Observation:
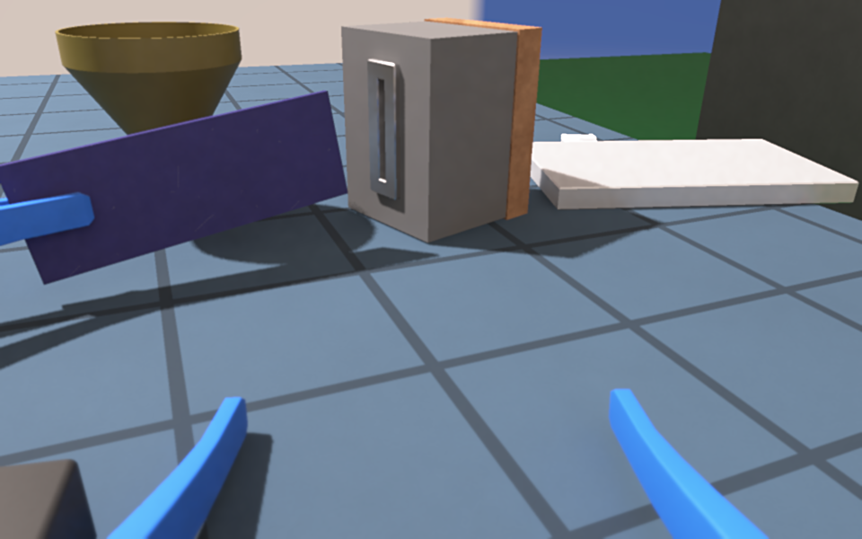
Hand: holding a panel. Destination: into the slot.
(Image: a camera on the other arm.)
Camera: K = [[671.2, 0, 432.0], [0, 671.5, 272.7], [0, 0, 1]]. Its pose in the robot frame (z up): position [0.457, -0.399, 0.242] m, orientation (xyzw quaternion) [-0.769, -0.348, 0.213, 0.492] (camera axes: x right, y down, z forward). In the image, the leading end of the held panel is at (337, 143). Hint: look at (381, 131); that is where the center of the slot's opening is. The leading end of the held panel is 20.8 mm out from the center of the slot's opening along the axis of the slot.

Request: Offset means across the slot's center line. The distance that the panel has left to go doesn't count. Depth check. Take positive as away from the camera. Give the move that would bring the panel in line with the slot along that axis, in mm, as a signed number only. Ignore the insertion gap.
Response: +2.8
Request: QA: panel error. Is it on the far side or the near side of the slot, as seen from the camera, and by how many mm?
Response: Near side, 2.8 mm
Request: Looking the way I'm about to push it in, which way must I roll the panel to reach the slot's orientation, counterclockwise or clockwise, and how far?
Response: Clockwise, 5°.
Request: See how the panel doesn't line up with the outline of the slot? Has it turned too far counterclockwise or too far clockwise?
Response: counterclockwise
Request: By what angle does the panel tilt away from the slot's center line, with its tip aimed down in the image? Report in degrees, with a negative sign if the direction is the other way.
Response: -4
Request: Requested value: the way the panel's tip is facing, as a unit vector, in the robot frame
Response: [0.19, 0.97, 0.13]
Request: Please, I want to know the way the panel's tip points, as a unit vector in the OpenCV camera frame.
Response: [0.85, -0.32, 0.41]
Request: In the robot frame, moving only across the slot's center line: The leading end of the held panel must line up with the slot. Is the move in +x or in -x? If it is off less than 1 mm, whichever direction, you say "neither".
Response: -x
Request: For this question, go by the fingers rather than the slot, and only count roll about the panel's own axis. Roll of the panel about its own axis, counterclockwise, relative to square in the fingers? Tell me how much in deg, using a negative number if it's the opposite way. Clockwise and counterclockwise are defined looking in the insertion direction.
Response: 1
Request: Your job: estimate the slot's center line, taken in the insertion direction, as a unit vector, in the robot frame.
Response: [0.00, 1.00, 0.00]
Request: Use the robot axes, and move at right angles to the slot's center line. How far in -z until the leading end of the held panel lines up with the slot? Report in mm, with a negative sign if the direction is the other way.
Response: -0.3
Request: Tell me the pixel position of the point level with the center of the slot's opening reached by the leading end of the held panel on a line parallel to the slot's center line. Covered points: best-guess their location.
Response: (386, 133)
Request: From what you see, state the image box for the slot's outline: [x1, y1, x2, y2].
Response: [377, 78, 385, 181]
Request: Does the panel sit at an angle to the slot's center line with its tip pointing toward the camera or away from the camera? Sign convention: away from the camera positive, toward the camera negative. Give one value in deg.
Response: -13
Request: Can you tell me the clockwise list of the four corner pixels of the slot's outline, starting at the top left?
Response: (377, 78), (383, 80), (385, 181), (379, 178)
